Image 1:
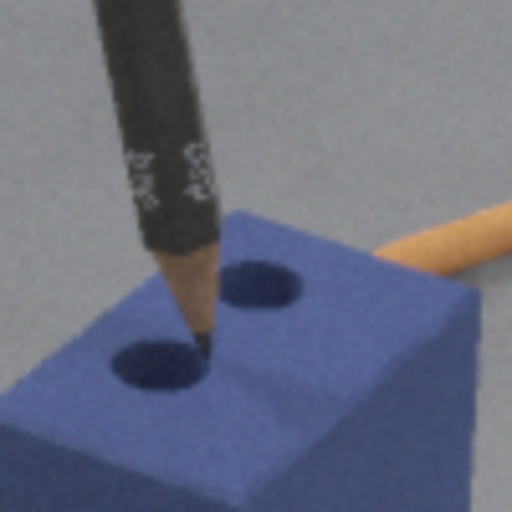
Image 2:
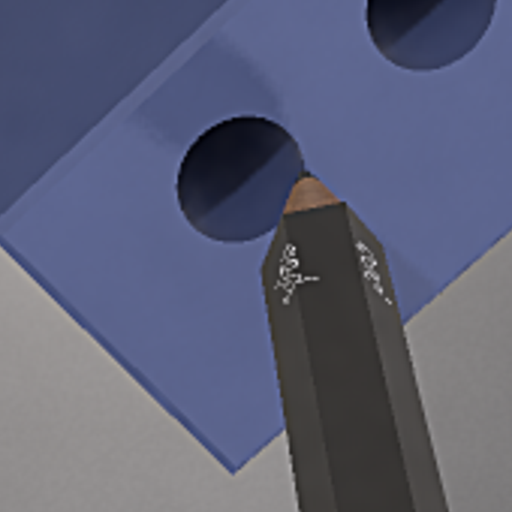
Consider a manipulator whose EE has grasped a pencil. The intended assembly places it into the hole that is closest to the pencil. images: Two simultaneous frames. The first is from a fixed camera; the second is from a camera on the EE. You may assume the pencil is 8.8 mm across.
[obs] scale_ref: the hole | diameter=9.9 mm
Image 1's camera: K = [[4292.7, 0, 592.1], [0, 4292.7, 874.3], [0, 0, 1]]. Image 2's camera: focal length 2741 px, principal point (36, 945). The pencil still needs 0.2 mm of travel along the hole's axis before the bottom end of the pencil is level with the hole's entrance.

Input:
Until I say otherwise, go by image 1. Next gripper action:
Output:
Tilt the pencil's rear end 9.7° right and 3.2° away from the camera, pivoting on its leading end. Move the pencil 4.6 mm left and 1.5 mm towards the camera. Then slide it straight in.
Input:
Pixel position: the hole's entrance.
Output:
(160, 365)
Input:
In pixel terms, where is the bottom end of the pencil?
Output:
(207, 356)
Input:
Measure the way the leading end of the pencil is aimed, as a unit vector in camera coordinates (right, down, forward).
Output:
[0.10, 0.74, 0.67]
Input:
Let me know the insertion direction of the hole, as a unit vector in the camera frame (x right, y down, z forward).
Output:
[-0.07, 0.78, 0.62]
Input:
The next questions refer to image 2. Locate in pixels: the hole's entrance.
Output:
(240, 180)
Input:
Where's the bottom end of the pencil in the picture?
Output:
(304, 175)
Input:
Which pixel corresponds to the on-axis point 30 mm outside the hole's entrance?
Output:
(348, 354)
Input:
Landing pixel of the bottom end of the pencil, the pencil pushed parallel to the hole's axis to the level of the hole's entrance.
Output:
(303, 173)
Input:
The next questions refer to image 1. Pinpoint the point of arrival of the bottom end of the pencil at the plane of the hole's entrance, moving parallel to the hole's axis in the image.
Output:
(207, 358)
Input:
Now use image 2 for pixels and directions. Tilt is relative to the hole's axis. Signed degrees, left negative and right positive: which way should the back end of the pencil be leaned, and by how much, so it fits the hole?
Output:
+10.2°
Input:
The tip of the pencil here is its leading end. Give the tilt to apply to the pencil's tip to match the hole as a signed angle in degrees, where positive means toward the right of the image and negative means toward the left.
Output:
-10.2°
